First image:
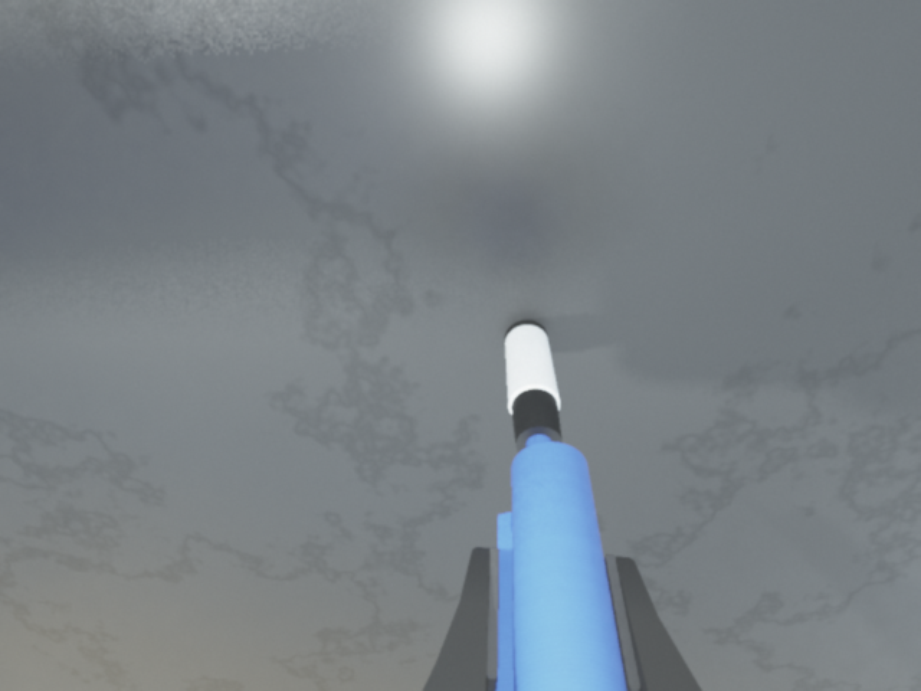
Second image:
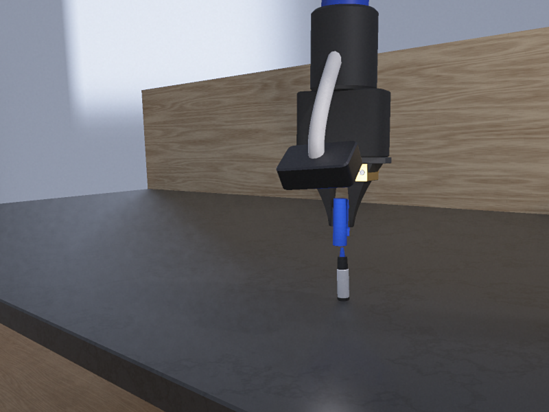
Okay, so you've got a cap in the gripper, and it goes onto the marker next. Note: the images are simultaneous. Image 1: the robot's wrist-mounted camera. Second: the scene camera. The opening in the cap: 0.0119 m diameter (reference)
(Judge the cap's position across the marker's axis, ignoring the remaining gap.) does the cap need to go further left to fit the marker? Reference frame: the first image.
yes

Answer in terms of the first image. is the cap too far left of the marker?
no

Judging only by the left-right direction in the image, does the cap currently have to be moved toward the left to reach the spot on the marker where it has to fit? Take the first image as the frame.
Yes

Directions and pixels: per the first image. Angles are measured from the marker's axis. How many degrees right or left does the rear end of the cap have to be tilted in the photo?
2° right.

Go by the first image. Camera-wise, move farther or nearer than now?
Farther

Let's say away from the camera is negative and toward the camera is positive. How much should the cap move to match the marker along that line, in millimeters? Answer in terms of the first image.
-5.0 mm

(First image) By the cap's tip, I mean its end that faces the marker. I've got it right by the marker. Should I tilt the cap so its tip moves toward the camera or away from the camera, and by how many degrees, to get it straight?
Tip away from the camera, 2°
